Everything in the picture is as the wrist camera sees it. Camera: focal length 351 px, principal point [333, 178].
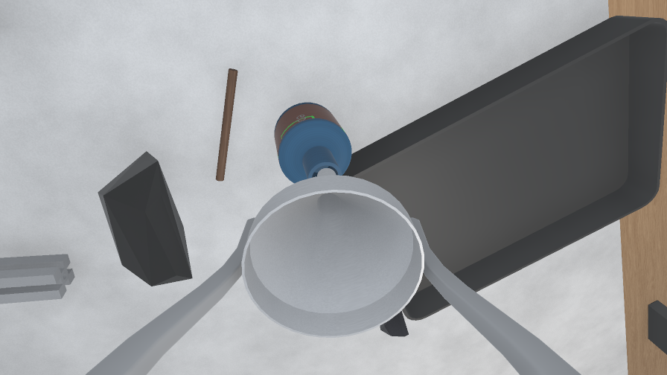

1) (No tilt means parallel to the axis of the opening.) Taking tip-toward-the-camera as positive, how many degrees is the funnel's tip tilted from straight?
-6.6 degrees

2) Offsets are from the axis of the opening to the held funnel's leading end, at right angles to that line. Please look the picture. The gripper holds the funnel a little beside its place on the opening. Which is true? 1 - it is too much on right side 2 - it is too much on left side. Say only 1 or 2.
1

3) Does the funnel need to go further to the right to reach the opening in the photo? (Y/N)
N

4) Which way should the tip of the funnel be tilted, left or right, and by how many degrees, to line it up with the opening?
Left, 7.6 degrees

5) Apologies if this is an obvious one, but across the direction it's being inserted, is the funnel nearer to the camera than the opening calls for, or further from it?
nearer

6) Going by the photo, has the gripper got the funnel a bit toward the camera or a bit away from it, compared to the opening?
A bit toward the camera, 1.6 mm.
